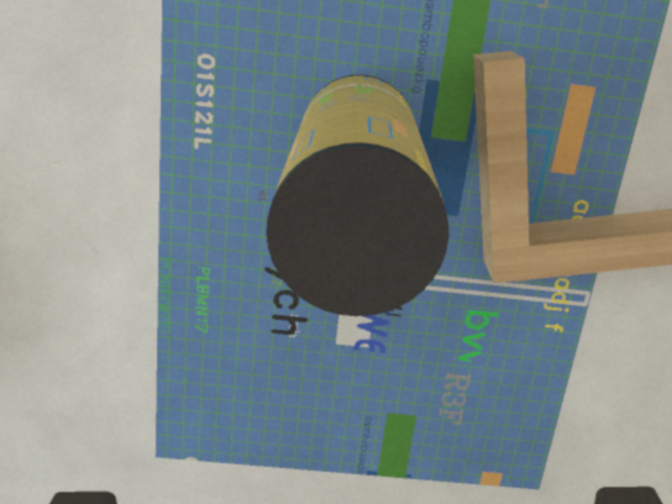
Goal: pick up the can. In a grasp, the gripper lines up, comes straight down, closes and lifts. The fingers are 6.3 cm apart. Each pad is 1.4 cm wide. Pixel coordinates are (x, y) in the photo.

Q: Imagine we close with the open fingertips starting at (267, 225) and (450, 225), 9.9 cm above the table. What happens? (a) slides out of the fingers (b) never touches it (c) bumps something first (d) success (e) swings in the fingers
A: d
